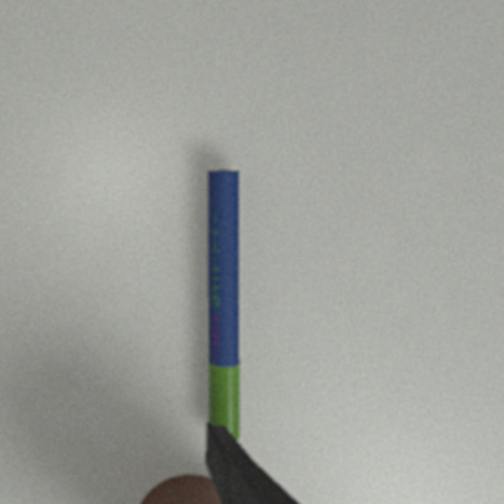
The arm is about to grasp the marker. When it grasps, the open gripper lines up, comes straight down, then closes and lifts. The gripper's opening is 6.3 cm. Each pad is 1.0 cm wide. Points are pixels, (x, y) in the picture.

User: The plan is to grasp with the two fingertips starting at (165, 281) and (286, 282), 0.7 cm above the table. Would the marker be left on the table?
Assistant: No
